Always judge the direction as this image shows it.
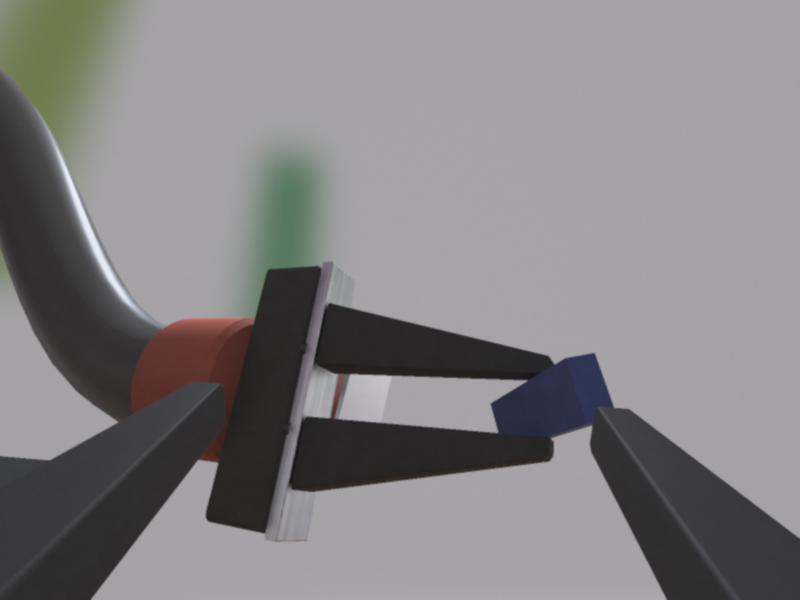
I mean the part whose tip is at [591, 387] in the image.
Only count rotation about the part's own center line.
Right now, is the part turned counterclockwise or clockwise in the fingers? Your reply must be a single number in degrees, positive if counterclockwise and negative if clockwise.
19.7
